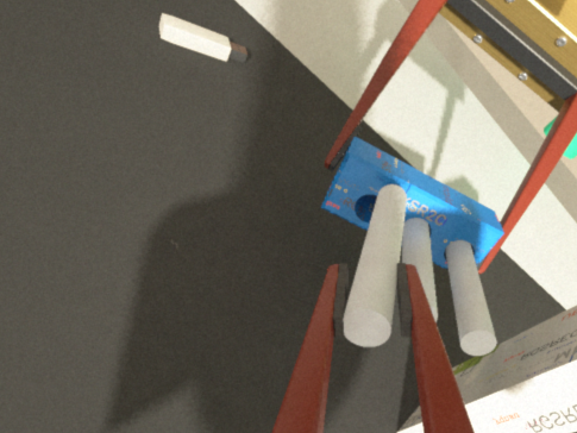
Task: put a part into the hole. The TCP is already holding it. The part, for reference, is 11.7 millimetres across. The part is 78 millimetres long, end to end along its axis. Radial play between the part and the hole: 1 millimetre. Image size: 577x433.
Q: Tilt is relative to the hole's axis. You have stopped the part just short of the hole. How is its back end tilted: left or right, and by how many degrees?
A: Left, 2.9°
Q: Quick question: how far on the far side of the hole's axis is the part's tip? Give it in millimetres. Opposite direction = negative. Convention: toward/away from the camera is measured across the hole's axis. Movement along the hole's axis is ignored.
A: -10
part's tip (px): [392, 198]
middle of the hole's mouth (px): [370, 209]
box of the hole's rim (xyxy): [354, 194, 385, 223]
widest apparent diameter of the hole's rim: 32 px
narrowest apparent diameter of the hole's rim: 29 px
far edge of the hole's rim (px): [368, 223]
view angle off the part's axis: 23.2°
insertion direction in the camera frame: [0.08, -0.55, 0.83]
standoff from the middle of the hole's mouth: 9 mm
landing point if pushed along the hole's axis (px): [392, 189]
